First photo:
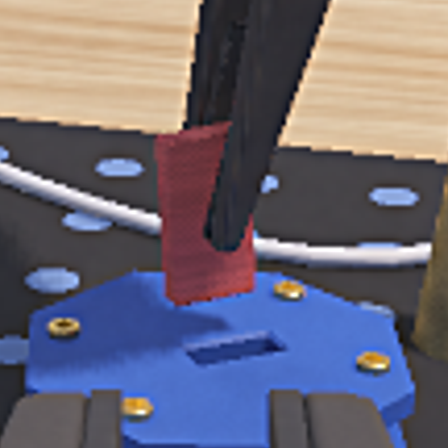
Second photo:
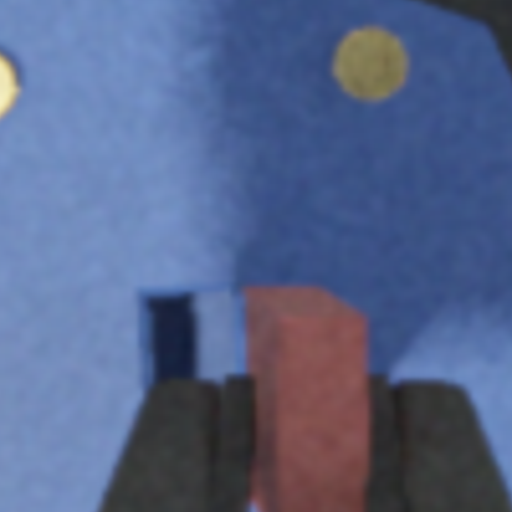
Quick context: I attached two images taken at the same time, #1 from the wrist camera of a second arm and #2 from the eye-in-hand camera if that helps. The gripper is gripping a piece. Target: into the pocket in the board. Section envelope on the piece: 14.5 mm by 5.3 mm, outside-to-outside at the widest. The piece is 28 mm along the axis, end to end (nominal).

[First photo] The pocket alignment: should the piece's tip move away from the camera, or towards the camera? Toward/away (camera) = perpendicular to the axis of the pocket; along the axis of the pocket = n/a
towards
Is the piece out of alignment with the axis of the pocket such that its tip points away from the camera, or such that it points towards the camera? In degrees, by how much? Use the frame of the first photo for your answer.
2° towards
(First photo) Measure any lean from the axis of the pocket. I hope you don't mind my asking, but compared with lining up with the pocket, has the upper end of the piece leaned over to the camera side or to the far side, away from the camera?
Far side
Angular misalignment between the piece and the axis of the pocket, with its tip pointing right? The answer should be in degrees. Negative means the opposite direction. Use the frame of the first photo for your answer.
5
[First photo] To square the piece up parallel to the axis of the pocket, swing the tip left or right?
left
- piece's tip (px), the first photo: (210, 294)
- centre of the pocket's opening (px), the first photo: (234, 347)
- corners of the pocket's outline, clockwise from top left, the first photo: (183, 347), (267, 332), (285, 348), (200, 364)
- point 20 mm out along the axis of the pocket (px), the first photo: (240, 236)
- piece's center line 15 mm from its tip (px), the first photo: (206, 209)
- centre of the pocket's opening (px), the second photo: (194, 395)
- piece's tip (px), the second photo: (280, 385)
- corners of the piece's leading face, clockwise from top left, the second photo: (244, 286), (316, 285), (317, 483), (244, 485)
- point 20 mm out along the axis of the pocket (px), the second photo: (187, 452)
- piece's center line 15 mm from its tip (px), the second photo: (301, 411)
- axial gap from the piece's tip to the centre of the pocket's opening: 7.0 mm
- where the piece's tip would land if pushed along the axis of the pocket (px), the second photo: (278, 368)
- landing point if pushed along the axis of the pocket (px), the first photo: (208, 332)
